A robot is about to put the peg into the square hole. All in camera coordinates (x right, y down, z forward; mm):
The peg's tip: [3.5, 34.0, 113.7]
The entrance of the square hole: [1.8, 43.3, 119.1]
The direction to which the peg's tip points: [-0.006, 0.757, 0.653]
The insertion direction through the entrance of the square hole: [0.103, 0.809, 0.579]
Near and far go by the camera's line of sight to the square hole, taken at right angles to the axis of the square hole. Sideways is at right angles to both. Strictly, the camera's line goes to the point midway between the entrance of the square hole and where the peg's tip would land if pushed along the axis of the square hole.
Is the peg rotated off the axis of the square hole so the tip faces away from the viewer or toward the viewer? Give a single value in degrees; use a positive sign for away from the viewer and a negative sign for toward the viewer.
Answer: 5.8
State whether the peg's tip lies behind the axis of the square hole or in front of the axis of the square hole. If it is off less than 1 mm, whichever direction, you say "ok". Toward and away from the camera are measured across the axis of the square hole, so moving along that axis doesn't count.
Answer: ok
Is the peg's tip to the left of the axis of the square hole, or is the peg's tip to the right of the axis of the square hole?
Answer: Right
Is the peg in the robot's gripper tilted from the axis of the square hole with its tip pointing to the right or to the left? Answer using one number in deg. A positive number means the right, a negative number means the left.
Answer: -5.7
